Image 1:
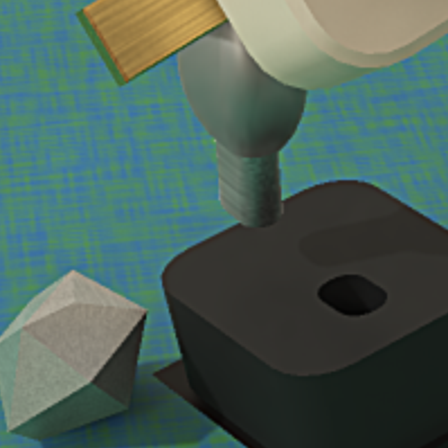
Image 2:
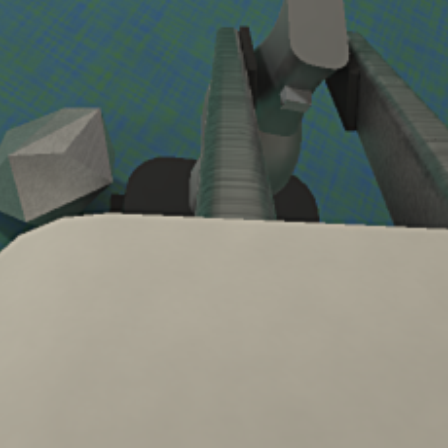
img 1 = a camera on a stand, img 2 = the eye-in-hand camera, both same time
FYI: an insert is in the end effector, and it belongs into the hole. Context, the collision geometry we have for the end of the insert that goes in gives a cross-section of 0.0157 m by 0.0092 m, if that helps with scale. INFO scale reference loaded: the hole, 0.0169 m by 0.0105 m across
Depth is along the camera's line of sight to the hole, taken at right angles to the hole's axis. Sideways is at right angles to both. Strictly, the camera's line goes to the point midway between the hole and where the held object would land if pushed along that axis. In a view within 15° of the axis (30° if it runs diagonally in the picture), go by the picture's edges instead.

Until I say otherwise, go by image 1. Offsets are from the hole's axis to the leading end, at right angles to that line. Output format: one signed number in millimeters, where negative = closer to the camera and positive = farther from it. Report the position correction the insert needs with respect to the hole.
-20.6

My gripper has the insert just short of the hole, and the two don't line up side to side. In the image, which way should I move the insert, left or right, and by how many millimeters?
Right, 15.3 mm

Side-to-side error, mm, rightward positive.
-15.3 mm

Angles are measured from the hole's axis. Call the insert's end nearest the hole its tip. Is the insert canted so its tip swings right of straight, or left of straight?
Left

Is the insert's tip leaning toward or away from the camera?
It's leaning away from the camera.
